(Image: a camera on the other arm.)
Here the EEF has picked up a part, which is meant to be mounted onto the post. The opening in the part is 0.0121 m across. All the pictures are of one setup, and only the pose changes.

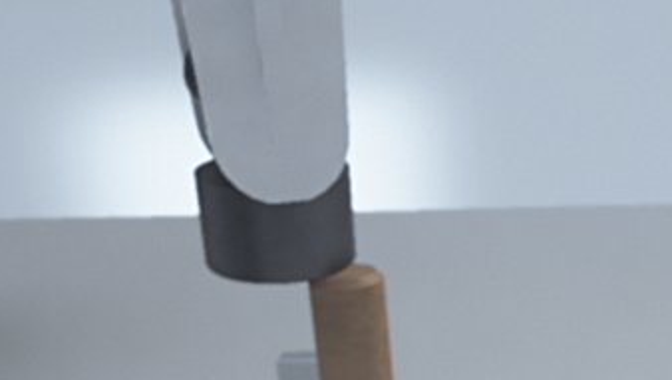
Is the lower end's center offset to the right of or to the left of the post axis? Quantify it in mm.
left, 9.1 mm
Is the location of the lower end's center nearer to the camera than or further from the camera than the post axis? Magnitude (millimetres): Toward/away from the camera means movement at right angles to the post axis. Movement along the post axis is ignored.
further, 5.8 mm
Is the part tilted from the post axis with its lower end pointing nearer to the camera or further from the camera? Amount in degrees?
further, 5 degrees
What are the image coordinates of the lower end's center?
(282, 259)

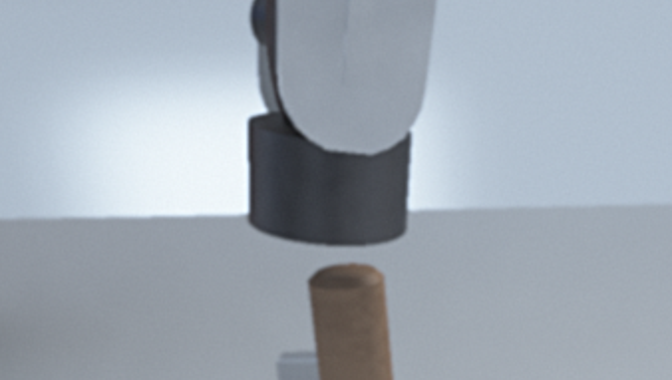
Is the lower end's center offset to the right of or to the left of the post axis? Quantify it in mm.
left, 1.7 mm
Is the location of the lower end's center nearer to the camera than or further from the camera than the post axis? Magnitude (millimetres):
nearer, 3.6 mm
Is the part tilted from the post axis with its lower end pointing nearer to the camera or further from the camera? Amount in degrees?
further, 2 degrees
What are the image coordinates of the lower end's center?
(328, 225)
